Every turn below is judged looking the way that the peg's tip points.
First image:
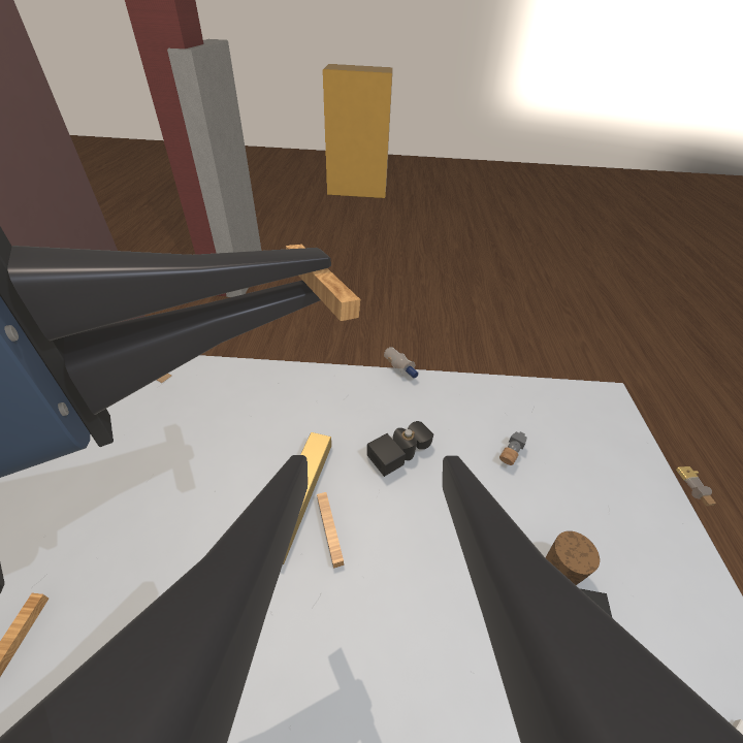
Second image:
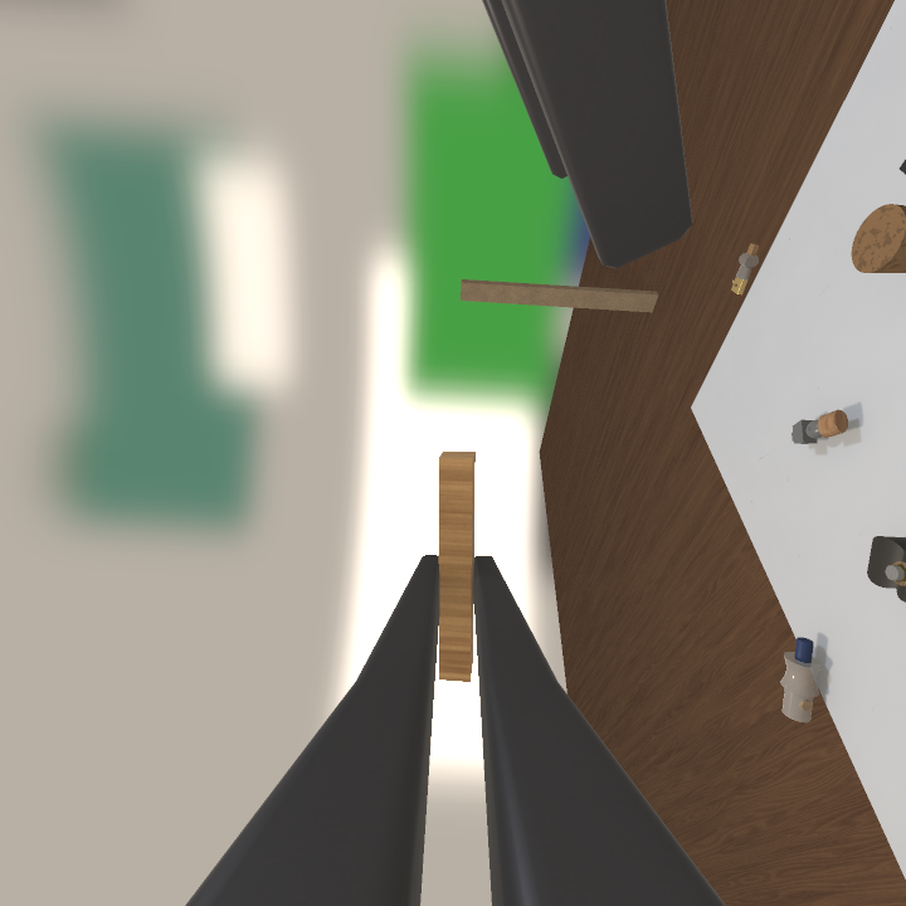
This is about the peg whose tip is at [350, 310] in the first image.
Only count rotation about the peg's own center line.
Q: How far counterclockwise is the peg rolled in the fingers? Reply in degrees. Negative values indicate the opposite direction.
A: 6.5
